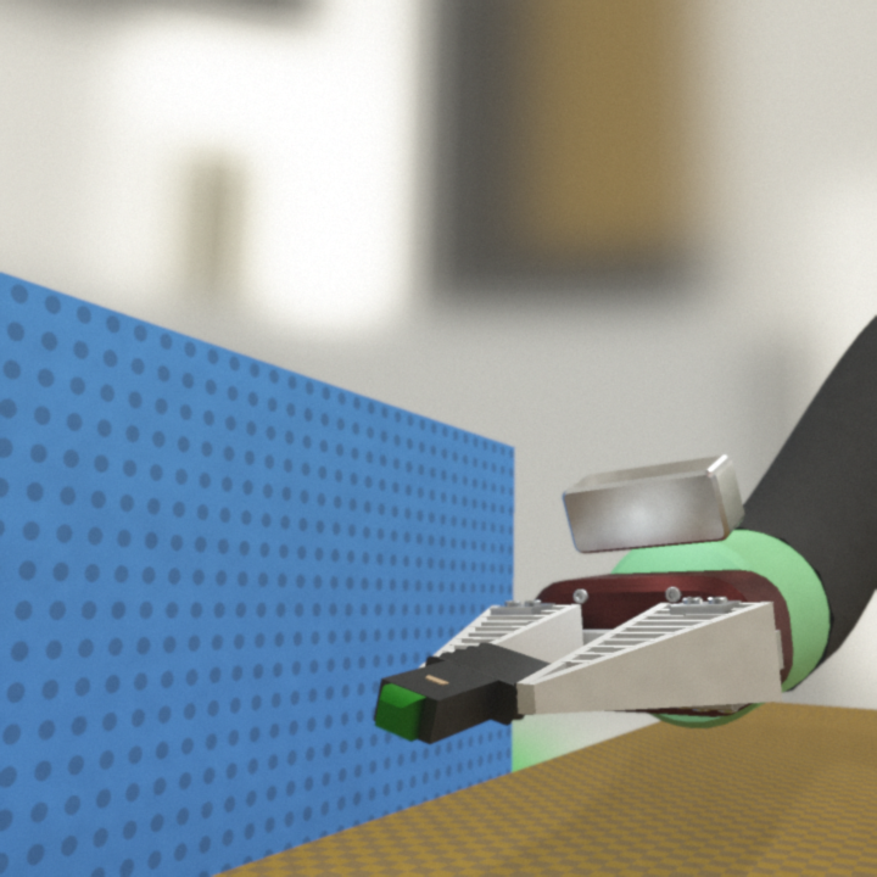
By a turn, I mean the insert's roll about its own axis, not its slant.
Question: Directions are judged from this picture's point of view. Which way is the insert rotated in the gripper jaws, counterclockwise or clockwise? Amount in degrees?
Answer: 16.6° clockwise
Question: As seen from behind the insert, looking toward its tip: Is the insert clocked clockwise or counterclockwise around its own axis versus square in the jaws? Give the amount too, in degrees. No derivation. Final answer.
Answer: 16.6° counterclockwise
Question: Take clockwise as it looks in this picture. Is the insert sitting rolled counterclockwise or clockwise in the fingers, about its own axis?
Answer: Clockwise
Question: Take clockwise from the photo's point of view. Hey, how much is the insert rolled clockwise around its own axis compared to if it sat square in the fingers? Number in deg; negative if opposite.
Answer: 16.6
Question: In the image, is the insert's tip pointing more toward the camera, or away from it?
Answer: Toward
